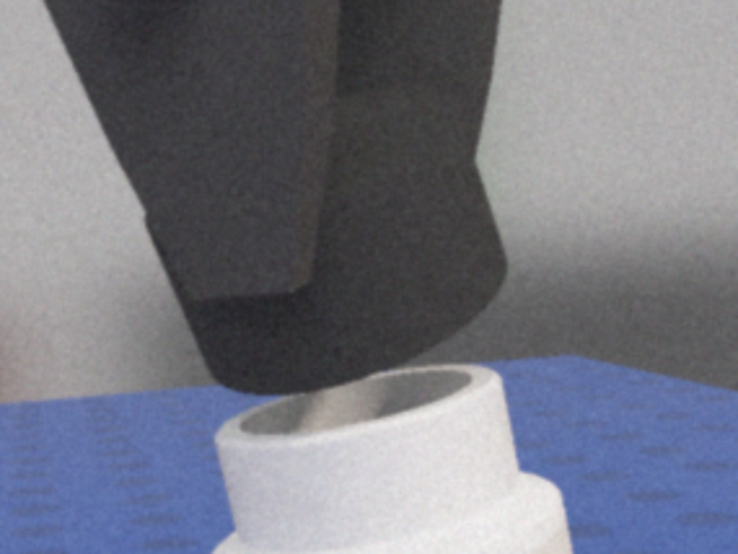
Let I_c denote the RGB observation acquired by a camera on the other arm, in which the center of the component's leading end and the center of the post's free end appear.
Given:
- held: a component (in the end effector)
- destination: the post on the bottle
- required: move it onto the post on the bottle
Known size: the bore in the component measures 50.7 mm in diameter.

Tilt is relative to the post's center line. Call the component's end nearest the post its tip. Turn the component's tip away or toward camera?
toward

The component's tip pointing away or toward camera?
away

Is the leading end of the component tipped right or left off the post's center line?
Right

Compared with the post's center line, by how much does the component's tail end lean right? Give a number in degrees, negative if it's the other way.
-8

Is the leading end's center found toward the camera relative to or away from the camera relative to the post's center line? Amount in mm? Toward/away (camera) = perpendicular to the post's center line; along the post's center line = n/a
Can't tell exactly from this view: probably between 5 mm toward and 6 mm away. A closer look or another angle would help.

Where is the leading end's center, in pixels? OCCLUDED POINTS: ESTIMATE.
[354, 310]

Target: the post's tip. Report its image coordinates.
[355, 401]

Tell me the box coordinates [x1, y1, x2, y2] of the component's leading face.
[208, 233, 507, 397]

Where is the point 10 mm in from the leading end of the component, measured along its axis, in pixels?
[335, 258]

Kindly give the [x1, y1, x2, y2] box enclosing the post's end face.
[220, 365, 493, 441]

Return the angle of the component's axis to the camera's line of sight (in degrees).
67°

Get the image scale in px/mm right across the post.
5.8

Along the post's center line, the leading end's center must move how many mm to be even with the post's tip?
15 mm

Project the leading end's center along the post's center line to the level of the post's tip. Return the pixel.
[373, 399]

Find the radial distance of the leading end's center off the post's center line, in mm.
4 mm

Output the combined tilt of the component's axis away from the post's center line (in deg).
18°
